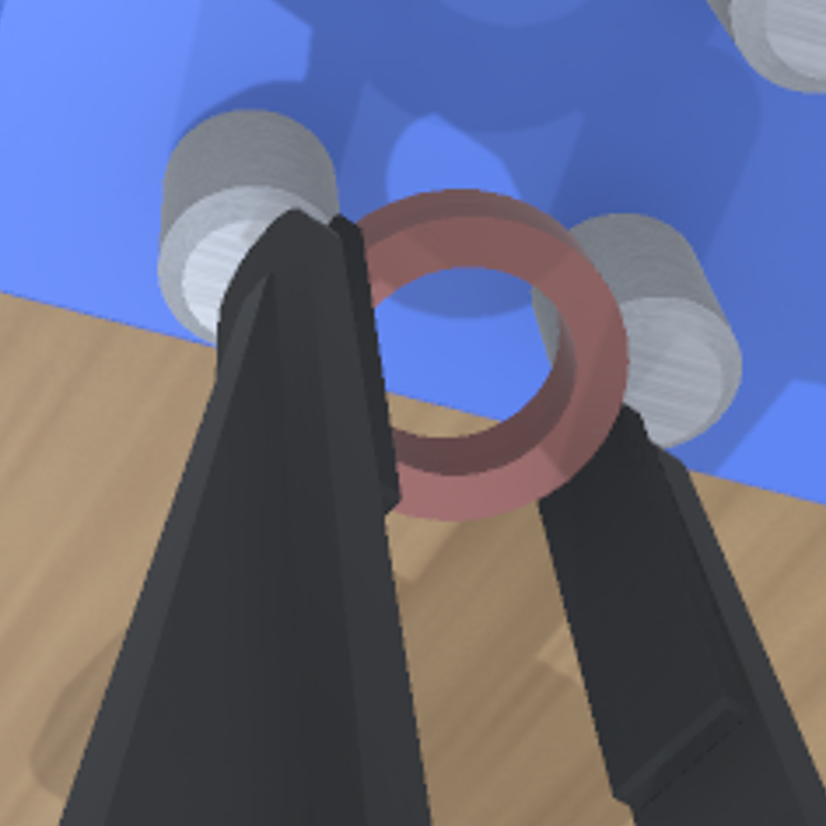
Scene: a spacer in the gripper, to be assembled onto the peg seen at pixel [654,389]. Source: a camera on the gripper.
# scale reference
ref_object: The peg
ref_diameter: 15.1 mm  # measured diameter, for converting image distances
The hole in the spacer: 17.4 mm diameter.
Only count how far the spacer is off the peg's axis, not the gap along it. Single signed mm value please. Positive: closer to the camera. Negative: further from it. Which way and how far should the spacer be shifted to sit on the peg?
-11

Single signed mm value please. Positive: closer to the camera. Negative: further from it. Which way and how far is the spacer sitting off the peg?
11

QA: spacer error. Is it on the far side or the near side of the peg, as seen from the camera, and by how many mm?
Near side, 11 mm

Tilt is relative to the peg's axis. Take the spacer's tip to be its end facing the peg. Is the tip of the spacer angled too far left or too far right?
Too far left

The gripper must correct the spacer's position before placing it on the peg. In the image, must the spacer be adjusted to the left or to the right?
To the right

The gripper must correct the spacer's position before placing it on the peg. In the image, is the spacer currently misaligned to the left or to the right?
To the left

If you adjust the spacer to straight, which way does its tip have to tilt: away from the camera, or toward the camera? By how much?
Toward the camera, 6 degrees
